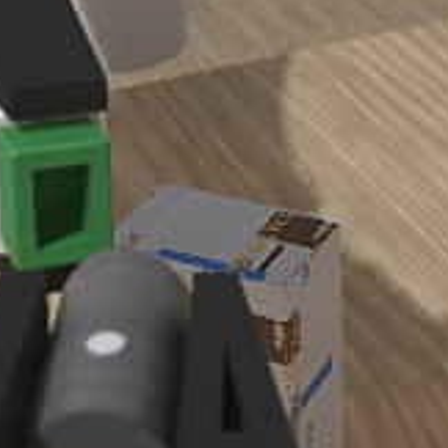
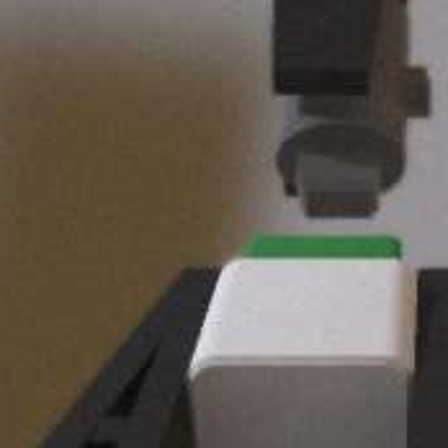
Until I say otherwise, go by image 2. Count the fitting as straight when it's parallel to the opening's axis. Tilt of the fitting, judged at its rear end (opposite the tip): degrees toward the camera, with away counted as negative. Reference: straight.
20°
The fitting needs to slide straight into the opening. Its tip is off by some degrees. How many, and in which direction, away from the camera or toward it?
20 degrees, away from the camera.
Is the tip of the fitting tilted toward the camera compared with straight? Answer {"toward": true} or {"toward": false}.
{"toward": false}
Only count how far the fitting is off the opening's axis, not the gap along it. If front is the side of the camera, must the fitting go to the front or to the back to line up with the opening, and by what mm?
To the front, 1 mm.
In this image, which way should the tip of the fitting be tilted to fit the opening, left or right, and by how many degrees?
Left, 3 degrees
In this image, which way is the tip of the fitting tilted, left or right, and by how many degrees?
Right, 3 degrees
